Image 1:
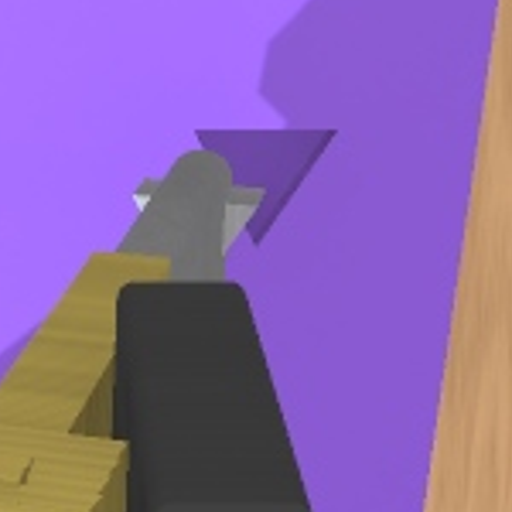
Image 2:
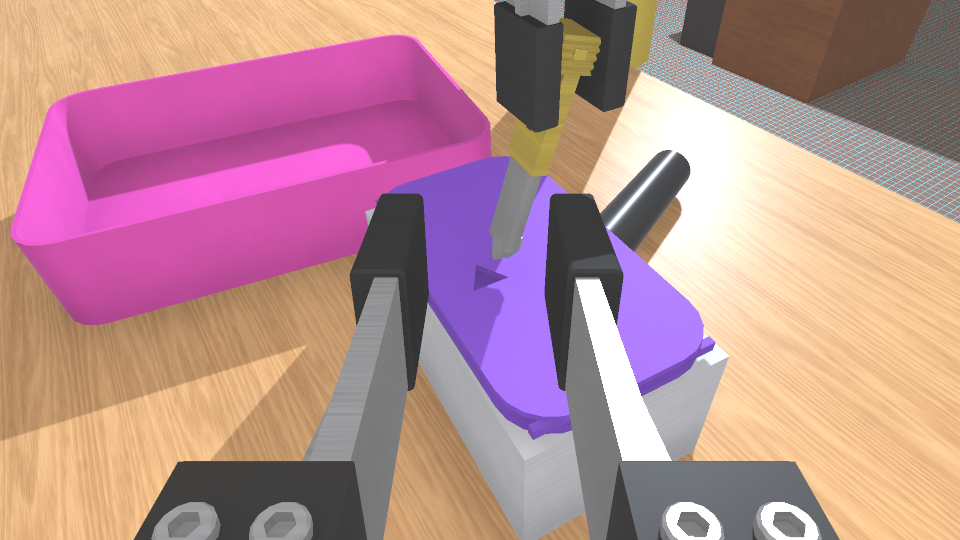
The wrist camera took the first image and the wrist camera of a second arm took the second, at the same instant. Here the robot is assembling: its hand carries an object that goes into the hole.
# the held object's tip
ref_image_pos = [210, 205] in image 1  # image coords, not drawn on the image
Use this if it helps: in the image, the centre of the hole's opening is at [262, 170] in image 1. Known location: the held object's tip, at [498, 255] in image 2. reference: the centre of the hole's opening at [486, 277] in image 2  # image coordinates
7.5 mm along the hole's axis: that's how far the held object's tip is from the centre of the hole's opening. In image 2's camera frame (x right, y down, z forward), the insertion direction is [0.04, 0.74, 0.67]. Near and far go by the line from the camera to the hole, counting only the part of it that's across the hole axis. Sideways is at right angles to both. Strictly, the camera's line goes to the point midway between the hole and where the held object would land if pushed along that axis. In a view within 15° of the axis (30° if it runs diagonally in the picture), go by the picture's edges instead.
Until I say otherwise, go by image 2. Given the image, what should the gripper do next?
Swing the object's tail end 15° left and 5° closer to the camera, pivoting on its tip. Shift the object 5.0 mm left and 3.5 mm closer to the camera. Then slide it straight in.
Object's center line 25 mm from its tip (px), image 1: [160, 291]
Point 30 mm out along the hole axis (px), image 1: [307, 287]
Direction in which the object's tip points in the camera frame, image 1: [0.27, -0.45, 0.85]
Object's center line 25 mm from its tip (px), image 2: [516, 197]
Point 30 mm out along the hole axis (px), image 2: [482, 212]
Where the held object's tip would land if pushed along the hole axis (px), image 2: [499, 270]
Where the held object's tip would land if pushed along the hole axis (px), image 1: [202, 178]
